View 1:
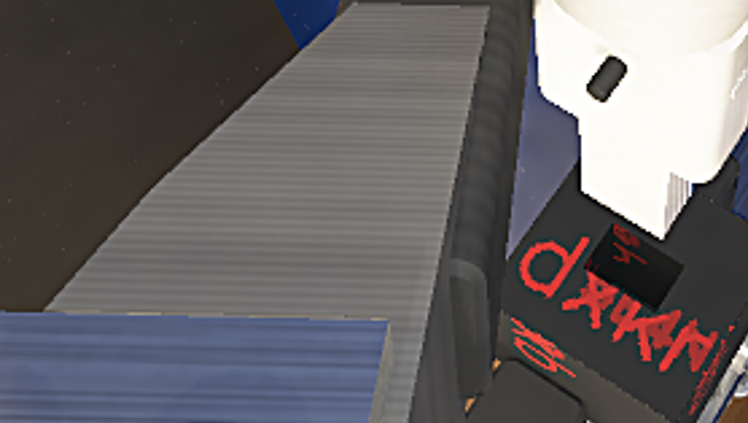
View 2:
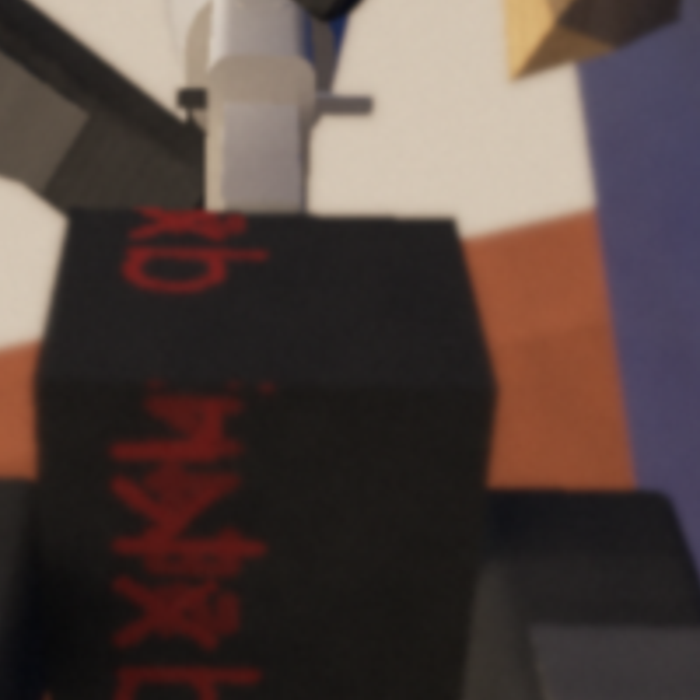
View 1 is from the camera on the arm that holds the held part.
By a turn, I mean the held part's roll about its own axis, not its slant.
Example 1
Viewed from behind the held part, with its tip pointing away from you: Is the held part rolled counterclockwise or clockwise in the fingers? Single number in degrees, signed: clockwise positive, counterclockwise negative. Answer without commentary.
+31
